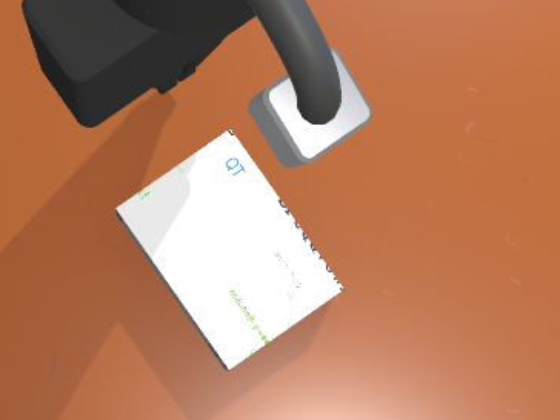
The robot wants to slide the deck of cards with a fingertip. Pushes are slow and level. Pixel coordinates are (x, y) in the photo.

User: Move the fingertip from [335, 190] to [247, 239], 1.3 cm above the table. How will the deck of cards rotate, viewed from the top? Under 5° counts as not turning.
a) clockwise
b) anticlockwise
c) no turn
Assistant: c
